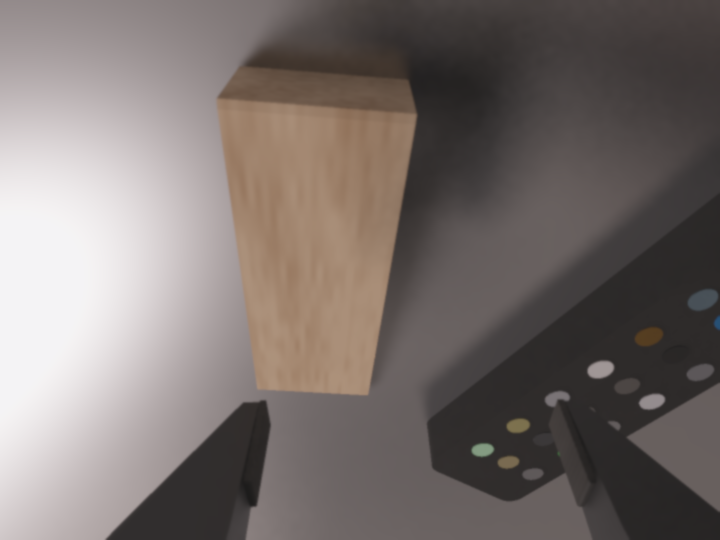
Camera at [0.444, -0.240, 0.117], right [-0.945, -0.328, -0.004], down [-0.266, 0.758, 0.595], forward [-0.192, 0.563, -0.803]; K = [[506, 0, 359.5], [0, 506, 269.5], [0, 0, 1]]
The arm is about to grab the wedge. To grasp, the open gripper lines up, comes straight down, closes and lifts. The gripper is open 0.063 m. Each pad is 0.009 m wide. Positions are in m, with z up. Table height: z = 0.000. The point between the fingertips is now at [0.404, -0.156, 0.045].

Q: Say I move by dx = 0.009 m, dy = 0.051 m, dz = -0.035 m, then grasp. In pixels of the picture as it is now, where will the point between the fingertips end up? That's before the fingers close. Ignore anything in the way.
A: [319, 410]

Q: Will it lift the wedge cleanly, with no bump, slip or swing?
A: No.
